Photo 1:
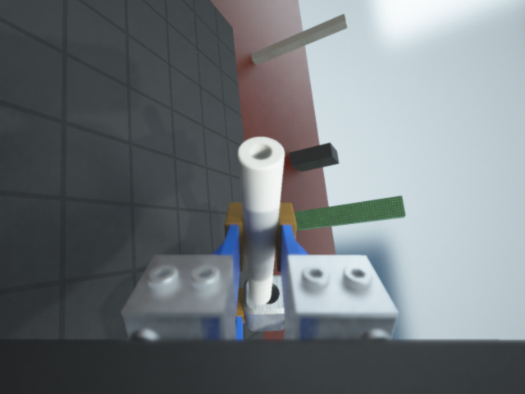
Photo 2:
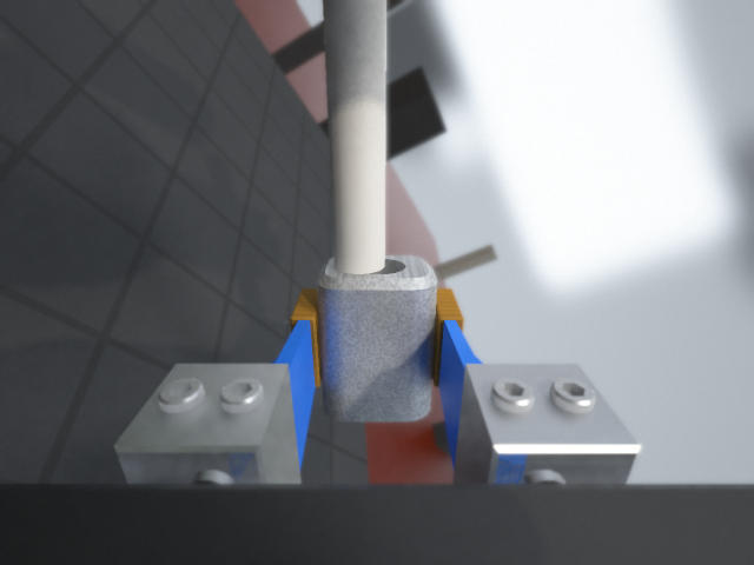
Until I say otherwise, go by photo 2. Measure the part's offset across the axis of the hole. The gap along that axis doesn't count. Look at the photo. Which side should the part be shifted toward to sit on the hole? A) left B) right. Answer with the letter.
B
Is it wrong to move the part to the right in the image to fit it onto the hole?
No
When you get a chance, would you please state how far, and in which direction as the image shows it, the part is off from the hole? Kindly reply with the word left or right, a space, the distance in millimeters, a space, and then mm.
left 4.5 mm
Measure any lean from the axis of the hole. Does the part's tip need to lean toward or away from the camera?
It needs to lean toward the camera.
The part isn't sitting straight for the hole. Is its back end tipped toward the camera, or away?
Toward
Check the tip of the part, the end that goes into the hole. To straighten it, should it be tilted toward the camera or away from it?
Toward the camera
